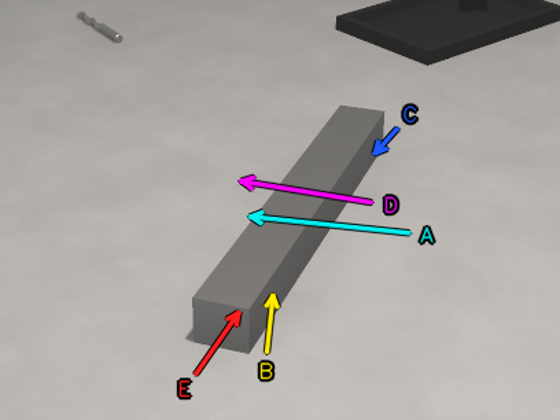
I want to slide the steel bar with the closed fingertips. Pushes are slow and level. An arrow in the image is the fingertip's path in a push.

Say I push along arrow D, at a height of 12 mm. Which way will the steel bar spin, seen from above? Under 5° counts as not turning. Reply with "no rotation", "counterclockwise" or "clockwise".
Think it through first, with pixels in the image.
The push goes from [371, 202] to [241, 181].
In the image, it goes mostly left.
The center of mass is at [301, 212].
The push's line passes above the center of mass.
Pushing left, above the center of mass, turns it counterclockwise.
Answer: counterclockwise
